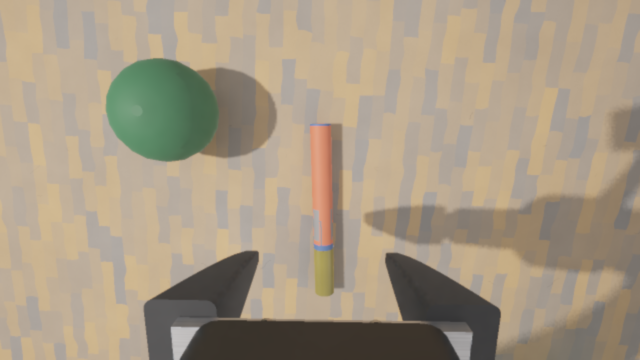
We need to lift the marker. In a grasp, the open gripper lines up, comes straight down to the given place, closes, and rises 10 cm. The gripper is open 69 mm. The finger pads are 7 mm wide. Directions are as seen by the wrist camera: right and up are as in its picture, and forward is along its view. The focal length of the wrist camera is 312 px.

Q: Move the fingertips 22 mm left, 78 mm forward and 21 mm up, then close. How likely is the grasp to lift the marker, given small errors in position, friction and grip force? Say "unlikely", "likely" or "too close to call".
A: too close to call
